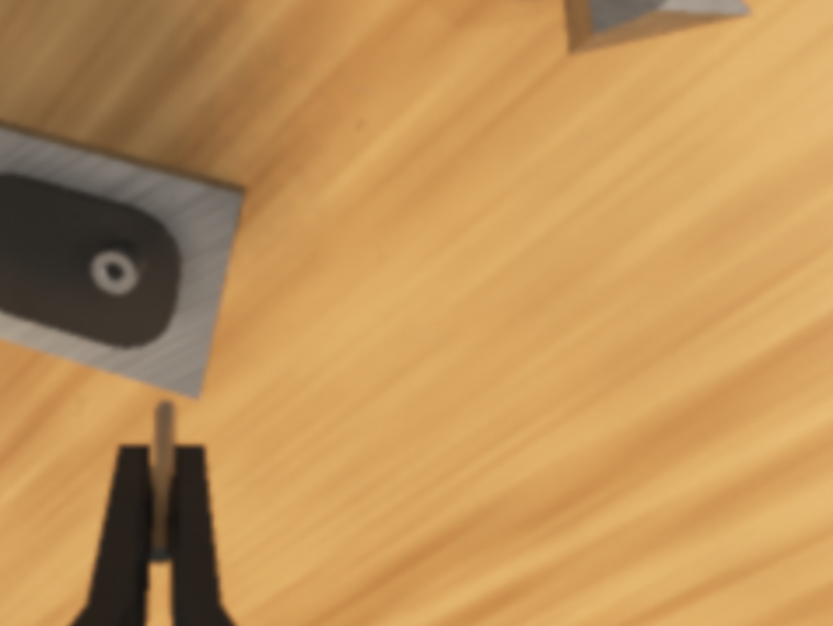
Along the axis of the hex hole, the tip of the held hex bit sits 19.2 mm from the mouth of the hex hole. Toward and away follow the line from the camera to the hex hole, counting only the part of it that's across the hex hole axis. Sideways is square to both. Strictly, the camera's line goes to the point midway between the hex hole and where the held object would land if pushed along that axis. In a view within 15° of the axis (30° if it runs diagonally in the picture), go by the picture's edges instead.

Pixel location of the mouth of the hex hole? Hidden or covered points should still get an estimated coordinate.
(113, 273)
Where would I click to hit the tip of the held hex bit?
(166, 406)
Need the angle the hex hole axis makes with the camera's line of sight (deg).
35
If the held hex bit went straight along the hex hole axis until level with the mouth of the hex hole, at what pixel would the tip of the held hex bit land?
(196, 345)
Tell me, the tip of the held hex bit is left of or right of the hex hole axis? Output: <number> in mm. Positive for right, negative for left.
20.0
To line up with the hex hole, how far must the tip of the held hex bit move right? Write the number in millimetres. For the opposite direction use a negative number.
-20.0
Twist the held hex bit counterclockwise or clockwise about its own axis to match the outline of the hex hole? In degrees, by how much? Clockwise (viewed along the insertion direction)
Unclear from this view: somewhere between 20° clockwise and 28° counterclockwise. A closer look or another angle would help.
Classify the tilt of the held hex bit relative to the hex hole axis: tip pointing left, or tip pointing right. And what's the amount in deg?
15° left
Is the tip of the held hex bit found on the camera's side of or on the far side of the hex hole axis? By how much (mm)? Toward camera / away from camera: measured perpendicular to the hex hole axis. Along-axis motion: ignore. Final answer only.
4.3 mm to the far side
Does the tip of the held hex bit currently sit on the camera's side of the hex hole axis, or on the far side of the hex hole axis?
far side
